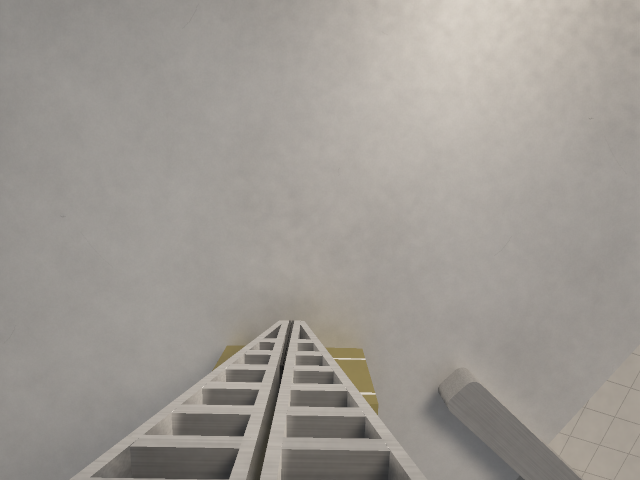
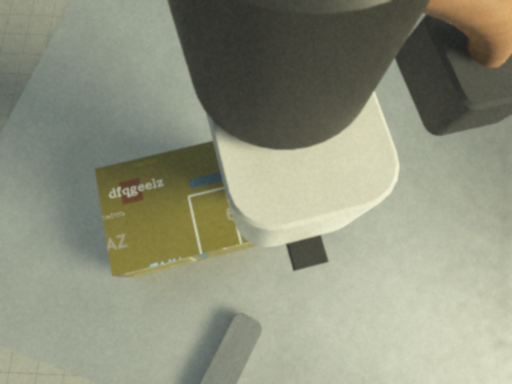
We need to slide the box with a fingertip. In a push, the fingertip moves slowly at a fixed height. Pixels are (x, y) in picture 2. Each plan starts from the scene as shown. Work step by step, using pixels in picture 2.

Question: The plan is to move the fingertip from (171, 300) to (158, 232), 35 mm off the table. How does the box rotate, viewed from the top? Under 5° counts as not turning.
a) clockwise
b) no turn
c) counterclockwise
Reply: Center of mass: (179, 209)
Looking along the push, its line passes 15 mm left of the center of mass.
Pushing on the left turns it clockwise.
Answer: a

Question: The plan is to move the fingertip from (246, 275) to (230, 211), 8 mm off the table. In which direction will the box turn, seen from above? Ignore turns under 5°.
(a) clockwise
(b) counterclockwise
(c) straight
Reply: Center of mass: (179, 209)
Looking along the push, its line passes 36 mm right of the center of mass.
Pushing on the right turns it counterclockwise.
Answer: b

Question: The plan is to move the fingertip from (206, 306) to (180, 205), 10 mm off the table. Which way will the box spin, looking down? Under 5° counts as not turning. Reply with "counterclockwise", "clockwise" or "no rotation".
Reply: Center of mass: (179, 209)
The line of the push goes through the center of mass.
That leaves almost no lever to turn it.
Answer: no rotation

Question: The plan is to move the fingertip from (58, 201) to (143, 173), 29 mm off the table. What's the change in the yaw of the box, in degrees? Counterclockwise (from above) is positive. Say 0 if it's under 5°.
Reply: Center of mass: (179, 209)
Looking along the push, its line passes 33 mm left of the center of mass.
Pushing on the left turns it clockwise.
Answer: -18

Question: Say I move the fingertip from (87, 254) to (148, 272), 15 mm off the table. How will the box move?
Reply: Center of mass: (179, 209)
Looking along the push, its line passes 48 mm right of the center of mass.
Pushing on the right turns it counterclockwise.
Answer: It slides, and turns counterclockwise by about 20° (seen from above).

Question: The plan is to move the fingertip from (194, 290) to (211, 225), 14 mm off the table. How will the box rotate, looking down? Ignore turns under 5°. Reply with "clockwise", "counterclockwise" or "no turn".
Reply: Center of mass: (179, 209)
Looking along the push, its line passes 24 mm right of the center of mass.
Pushing on the right turns it counterclockwise.
Answer: counterclockwise

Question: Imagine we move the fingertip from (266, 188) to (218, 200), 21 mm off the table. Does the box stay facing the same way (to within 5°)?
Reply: Center of mass: (179, 209)
The line of the push goes through the center of mass.
That leaves almost no lever to turn it.
Answer: Yes

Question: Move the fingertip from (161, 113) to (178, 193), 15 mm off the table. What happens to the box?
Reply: Center of mass: (179, 209)
Looking along the push, its line passes 1 mm left of the center of mass.
That leaves almost no lever to turn it.
Answer: It slides along with almost no turn.
